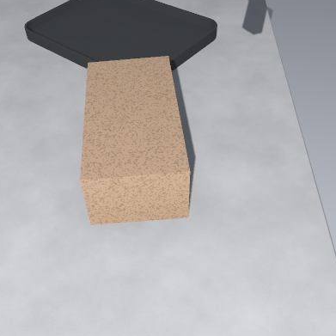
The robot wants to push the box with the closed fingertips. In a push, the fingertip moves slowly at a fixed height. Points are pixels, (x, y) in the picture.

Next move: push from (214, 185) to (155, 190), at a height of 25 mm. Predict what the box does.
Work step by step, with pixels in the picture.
In the picture, it goes mostly left.
The center of mass is at (133, 132). Projected to the push's height, it's at (133, 137).
The push's line passes below the center of mass.
Pushing left, below the center of mass, turns it clockwise.
Answer: It slides, and turns clockwise by about 15° (seen from above).
